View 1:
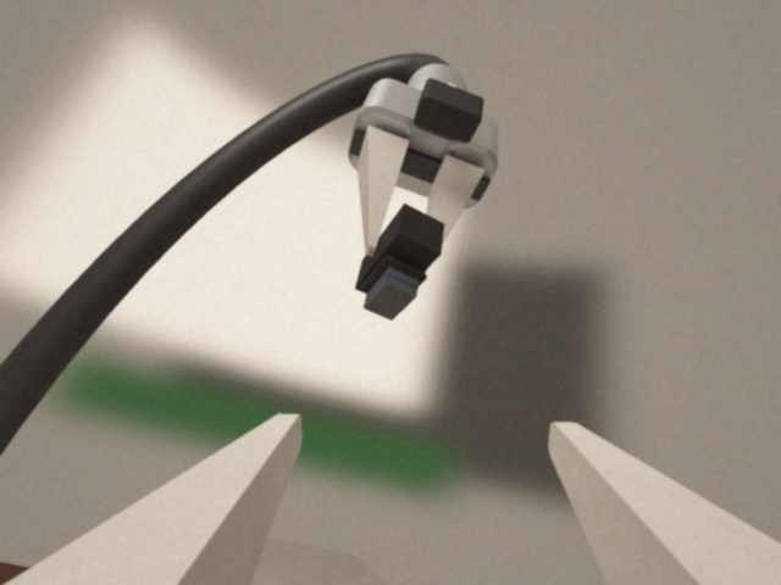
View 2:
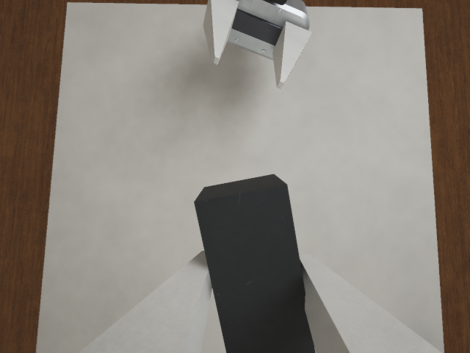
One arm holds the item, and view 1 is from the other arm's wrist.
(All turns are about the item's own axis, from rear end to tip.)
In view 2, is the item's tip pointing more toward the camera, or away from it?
away
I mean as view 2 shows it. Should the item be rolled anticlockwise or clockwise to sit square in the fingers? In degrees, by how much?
clockwise, 11°
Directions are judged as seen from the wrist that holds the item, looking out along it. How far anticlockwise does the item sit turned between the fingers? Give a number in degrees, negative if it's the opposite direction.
+11
